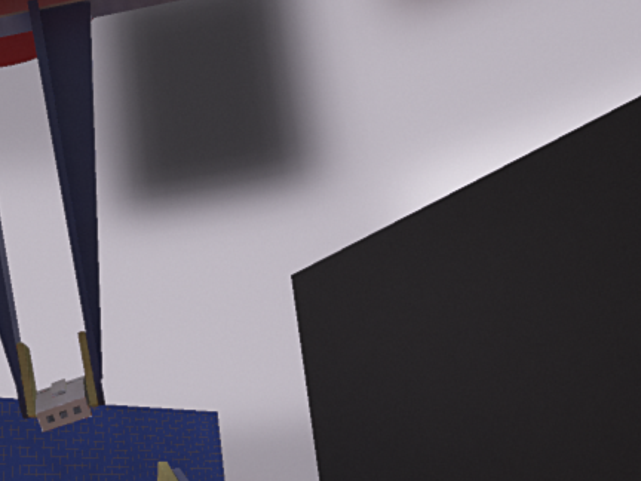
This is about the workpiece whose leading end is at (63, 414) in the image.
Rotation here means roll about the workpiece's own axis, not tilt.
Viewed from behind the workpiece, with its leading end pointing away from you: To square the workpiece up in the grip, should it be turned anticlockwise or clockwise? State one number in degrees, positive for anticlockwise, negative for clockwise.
8.8

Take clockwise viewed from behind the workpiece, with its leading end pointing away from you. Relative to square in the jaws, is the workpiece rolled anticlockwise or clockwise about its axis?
clockwise

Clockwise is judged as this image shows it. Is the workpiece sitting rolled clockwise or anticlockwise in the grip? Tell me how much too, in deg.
8.8 degrees anticlockwise
